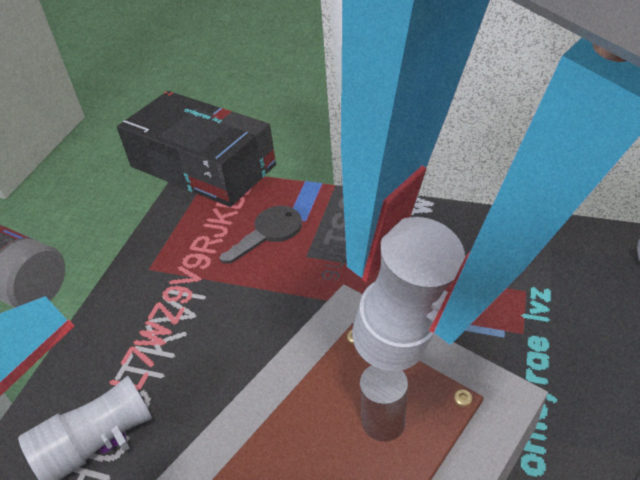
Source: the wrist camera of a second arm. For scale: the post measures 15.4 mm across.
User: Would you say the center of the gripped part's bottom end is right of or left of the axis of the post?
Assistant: Right
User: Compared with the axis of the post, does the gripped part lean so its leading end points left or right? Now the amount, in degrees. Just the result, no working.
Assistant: 10° left
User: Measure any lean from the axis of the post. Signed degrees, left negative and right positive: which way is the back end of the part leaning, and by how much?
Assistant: +10°
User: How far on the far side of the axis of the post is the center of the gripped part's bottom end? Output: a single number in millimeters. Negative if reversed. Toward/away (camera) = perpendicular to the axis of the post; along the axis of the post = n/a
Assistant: -0.3
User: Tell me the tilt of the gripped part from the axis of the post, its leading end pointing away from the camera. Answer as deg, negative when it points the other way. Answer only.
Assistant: 9
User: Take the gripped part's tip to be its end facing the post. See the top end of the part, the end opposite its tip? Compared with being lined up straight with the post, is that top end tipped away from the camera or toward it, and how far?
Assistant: Toward the camera, 9 degrees.
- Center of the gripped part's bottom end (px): [389, 336]
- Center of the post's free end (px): [383, 382]
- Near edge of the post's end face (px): [383, 403]
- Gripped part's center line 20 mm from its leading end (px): [402, 302]
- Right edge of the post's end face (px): [407, 383]
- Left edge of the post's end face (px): [360, 381]
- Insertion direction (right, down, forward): [0.07, 0.71, 0.70]
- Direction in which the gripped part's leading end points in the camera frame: [-0.09, 0.59, 0.80]
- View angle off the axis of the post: 33°
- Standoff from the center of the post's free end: 25.1 mm
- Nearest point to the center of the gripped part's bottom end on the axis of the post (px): [383, 335]
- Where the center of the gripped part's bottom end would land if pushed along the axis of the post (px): [388, 383]
